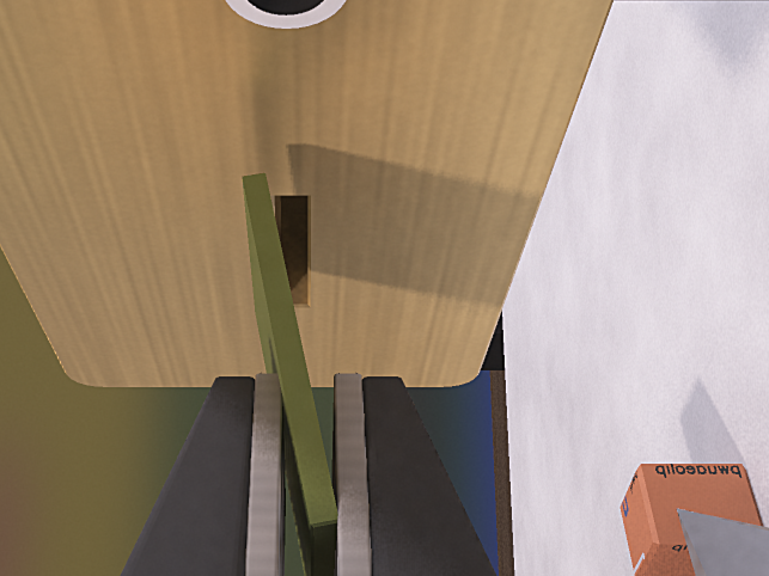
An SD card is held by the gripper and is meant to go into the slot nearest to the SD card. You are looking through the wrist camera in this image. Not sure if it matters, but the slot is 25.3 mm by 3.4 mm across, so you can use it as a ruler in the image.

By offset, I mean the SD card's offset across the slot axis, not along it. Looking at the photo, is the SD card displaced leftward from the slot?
Yes
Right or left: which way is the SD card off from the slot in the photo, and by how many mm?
Left, 3 mm
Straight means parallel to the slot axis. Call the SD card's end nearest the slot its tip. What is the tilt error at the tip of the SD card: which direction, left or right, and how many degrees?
Left, 11°
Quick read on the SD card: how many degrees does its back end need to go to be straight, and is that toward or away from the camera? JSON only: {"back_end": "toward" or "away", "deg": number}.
{"back_end": "away", "deg": 5}
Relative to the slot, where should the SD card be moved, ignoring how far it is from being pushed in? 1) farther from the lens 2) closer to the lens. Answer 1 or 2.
1
